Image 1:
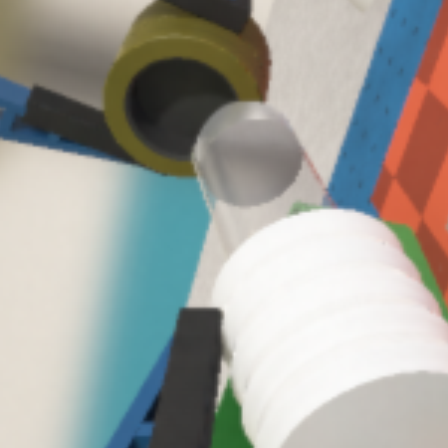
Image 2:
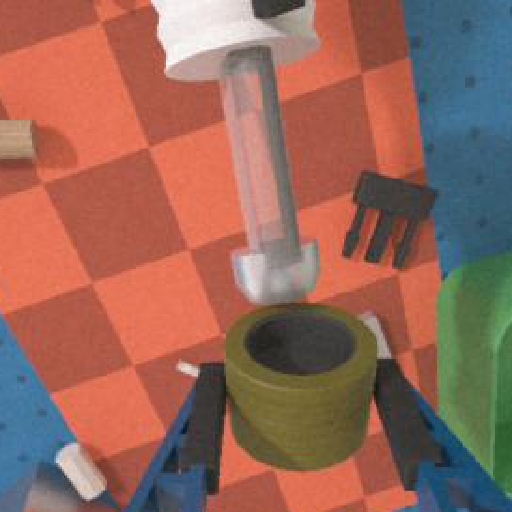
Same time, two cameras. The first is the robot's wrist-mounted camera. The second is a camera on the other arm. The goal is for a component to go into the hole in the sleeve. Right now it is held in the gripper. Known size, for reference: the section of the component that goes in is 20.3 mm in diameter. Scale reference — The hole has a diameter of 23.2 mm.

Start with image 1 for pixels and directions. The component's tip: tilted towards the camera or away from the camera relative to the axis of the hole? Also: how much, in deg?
Away, 5 degrees

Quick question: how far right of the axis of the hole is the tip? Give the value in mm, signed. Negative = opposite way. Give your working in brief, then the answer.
Tip at (239, 134), hole at (182, 111)
Gap along the axis ≈ 5.0 mm
Pushed straight in, it lands at (242, 122)
Its miss has a component of 59.9 px right
Scale that way ≈ 4.74 px/mm
Offset = 59.9 / 4.74 = 12.6 mm
Final answer: 12.6

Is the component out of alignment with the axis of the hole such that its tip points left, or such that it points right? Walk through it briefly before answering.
Tip at (239, 134)
50 mm back along its center line: (309, 289)
If it were straight, that would be at (209, 297)
The difference has a component of 94.5 px right
At about 6.2 px/mm, that's 94.5 / 6.2 = 15.2 mm
Its rear end leans asin(15.2 / 50) = 18° that way, so its tip points left
Final answer: Left
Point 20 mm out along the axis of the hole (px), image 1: (167, 163)
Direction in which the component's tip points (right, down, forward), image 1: [-0.25, -0.60, 0.76]
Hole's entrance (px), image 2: (300, 340)
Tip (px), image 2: (281, 294)
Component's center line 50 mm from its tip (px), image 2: (243, 65)
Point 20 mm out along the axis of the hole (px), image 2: (301, 258)
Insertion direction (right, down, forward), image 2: [0.03, 0.83, 0.55]
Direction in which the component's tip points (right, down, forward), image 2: [0.17, 0.94, 0.29]
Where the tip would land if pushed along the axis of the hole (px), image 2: (281, 311)

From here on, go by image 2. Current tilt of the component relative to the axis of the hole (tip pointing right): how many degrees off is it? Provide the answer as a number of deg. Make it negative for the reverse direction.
9

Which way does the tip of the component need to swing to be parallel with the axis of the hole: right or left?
Left
